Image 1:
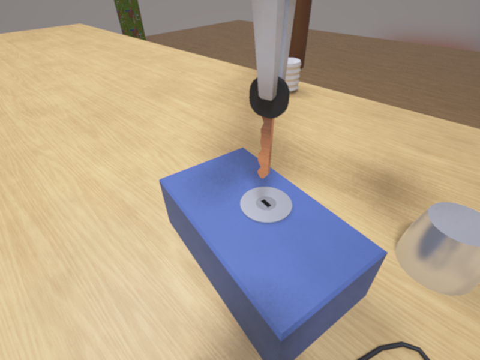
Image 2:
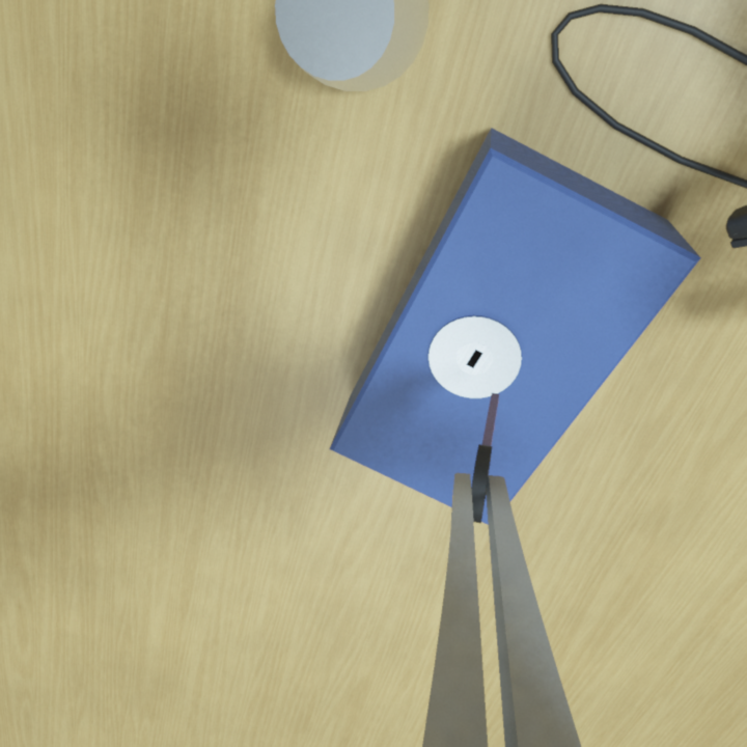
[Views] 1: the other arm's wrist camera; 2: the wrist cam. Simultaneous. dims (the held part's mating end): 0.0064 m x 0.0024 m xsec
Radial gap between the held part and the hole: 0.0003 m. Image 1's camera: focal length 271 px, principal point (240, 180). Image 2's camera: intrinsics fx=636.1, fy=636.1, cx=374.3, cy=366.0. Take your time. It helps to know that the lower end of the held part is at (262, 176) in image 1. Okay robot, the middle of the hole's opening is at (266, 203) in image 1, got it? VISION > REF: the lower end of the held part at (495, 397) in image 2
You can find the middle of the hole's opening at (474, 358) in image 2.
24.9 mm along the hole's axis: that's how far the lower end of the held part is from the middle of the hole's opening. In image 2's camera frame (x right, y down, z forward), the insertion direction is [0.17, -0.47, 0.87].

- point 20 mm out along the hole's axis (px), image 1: (267, 176)
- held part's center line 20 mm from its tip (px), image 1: (265, 142)
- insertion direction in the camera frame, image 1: [0.02, 0.79, 0.62]
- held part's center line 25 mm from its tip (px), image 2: (487, 443)
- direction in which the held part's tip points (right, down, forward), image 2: [0.25, -0.47, 0.85]
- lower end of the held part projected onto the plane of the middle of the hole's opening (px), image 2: (495, 359)
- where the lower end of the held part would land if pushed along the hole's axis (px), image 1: (261, 210)
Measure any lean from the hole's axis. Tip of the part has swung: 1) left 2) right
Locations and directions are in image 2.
2
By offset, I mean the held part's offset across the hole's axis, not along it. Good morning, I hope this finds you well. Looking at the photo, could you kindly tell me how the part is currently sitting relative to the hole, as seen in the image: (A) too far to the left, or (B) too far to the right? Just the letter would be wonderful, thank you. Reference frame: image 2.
B
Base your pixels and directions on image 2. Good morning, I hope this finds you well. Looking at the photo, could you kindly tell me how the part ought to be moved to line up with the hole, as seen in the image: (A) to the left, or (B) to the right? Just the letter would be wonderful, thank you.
A
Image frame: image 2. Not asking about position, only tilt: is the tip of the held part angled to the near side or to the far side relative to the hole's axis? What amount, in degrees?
near side, 0.4°
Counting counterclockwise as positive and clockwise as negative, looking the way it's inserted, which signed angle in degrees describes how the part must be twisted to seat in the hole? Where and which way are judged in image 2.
-23.5°
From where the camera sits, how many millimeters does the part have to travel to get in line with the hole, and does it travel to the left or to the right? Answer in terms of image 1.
2.6 mm, to the right
